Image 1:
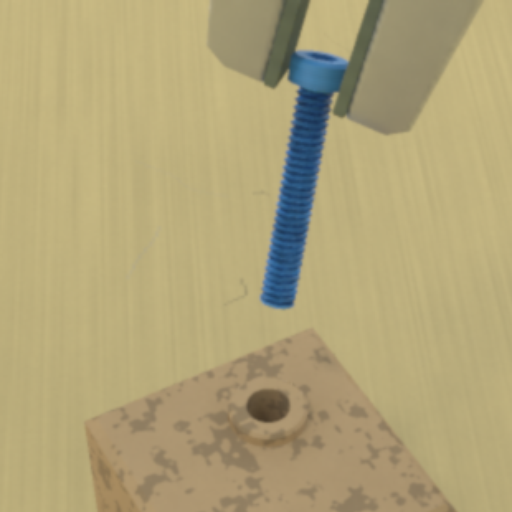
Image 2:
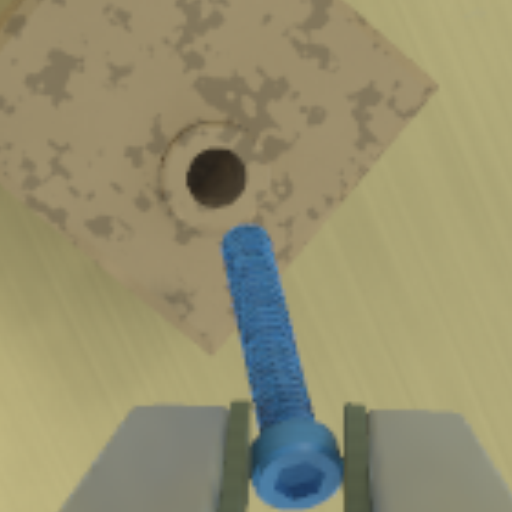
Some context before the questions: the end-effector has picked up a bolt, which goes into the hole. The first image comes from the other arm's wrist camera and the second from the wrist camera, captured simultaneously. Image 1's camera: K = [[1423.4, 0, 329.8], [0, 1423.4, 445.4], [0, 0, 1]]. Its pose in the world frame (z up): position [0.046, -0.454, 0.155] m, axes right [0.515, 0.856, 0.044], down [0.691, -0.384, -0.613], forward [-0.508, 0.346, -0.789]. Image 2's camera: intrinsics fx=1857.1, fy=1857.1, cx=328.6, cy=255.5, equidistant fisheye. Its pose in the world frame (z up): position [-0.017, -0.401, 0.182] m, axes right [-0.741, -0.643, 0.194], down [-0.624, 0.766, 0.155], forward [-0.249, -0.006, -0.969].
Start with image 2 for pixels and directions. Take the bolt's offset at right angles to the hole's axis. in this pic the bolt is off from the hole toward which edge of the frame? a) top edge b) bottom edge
b
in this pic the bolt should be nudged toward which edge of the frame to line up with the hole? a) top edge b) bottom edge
a
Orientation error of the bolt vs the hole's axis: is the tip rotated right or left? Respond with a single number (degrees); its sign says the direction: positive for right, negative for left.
0
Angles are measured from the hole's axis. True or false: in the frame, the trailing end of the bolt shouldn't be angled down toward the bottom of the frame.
True
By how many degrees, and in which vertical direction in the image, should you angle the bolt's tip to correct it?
27° down
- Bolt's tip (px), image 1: (276, 302)
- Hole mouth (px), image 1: (268, 405)
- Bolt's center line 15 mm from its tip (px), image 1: (300, 171)
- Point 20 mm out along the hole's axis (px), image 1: (270, 284)
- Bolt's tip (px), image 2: (245, 243)
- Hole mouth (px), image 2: (216, 177)
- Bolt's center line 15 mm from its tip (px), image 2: (273, 366)
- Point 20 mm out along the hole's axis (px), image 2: (253, 208)
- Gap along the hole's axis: 13.6 mm
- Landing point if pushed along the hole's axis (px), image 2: (221, 219)
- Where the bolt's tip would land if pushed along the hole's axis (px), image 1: (275, 382)
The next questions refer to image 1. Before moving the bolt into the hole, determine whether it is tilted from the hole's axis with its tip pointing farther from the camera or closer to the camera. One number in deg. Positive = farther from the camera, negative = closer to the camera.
-26
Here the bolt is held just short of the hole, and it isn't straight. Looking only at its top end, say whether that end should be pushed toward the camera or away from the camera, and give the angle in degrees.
Toward the camera, 26°
